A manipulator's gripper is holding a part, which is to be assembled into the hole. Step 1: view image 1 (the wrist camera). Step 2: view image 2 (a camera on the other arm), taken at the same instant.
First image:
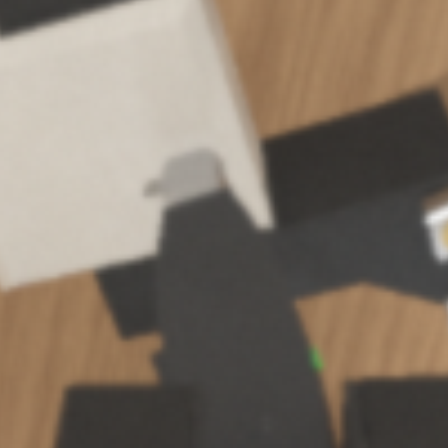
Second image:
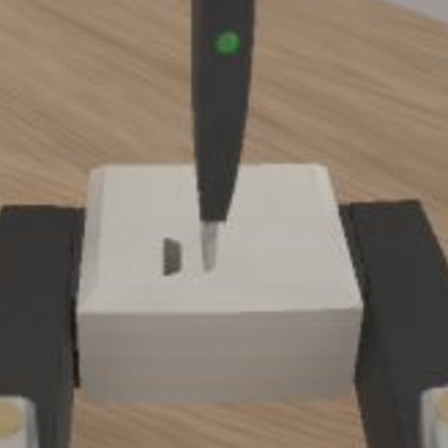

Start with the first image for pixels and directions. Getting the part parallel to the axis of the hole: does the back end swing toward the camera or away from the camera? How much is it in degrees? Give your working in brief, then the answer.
If it were straight, the part would be seen about 39° from end-on
It's seen about 37° from end-on
Its back end leans 39 - 37 = 2° toward the camera, so its leading end points away from the camera
Answer: away, 2°
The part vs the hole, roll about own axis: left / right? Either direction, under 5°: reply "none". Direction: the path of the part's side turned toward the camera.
none
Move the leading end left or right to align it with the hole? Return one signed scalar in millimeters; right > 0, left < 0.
-1.3
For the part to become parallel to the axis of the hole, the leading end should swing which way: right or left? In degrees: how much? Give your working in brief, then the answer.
Leading end at (187, 157)
30 mm back along its center line: (243, 372)
If it were straight, that would be at (213, 384)
The difference has a component of 31.5 px right
At about 12.33 px/mm, that's 31.5 / 12.33 = 2.6 mm
Its back end leans asin(2.6 / 30) = 5° that way, so its leading end points left
Answer: right, 5°
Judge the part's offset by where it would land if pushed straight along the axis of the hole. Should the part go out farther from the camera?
Yes
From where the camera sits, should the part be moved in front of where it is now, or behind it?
behind
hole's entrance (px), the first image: (176, 182)
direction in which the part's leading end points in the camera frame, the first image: [-0.17, -0.41, 0.90]
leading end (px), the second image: (207, 257)
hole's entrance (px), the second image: (172, 256)
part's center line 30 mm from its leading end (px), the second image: (220, 20)
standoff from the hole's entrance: 1.4 mm
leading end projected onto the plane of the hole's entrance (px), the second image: (207, 266)
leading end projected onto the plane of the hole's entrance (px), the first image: (186, 148)
